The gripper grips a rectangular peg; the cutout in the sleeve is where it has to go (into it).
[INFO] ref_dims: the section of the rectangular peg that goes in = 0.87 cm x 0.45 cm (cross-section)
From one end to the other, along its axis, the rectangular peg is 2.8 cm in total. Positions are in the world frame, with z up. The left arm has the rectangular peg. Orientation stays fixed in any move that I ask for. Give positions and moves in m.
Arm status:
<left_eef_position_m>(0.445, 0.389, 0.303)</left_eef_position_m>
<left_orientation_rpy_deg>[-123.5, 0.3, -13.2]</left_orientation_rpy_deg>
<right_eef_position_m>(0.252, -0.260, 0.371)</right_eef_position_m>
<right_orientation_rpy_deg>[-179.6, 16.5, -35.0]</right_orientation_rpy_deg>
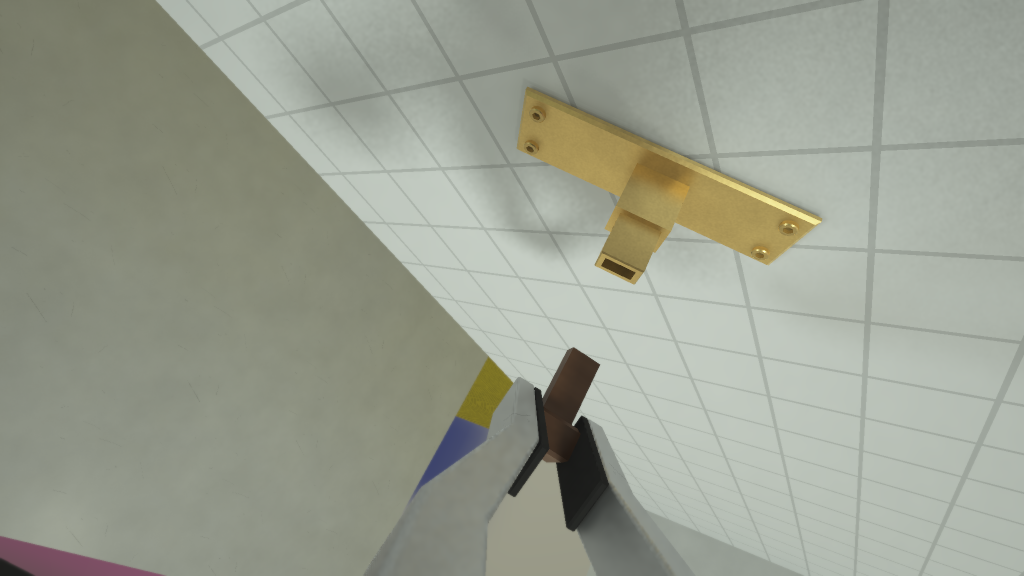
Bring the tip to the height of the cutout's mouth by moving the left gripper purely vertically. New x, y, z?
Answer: (0.445, 0.389, 0.279)
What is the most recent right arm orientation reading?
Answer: [-179.6, 16.5, -35.0]
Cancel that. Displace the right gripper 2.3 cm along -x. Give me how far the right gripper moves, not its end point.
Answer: (-0.023, 0.000, 0.000)
